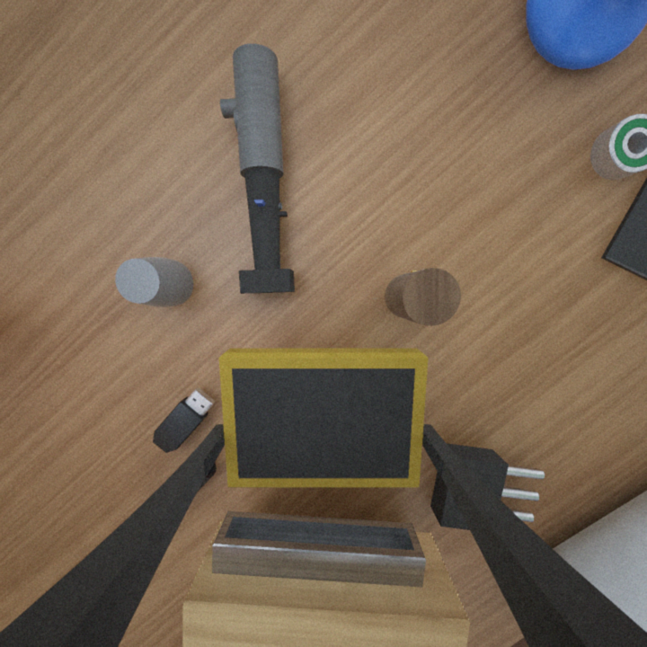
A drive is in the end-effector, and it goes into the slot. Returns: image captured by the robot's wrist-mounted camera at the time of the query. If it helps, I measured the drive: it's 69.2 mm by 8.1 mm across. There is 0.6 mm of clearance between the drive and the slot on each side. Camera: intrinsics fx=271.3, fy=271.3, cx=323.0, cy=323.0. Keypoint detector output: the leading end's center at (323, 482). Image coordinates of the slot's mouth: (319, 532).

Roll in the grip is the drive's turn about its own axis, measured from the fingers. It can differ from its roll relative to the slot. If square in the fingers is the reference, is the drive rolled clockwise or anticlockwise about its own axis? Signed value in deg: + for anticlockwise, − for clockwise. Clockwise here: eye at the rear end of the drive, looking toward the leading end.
0

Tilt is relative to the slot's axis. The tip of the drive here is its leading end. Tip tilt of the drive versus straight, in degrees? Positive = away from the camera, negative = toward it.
+4°

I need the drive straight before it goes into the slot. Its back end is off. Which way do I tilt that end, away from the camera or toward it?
Away from the camera.

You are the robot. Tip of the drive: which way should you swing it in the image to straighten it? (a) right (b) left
b

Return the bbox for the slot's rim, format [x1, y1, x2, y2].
[224, 516, 414, 550]

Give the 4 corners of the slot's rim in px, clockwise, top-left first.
(232, 516), (407, 528), (414, 550), (224, 537)

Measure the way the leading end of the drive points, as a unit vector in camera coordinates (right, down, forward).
[0.00, 0.98, 0.18]

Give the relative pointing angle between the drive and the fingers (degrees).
90°

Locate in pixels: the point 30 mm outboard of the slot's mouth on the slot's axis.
(324, 460)

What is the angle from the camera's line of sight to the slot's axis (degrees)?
46°

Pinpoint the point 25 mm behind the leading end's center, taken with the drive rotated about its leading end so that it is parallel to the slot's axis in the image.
(327, 419)

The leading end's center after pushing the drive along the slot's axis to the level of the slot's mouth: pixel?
(319, 533)
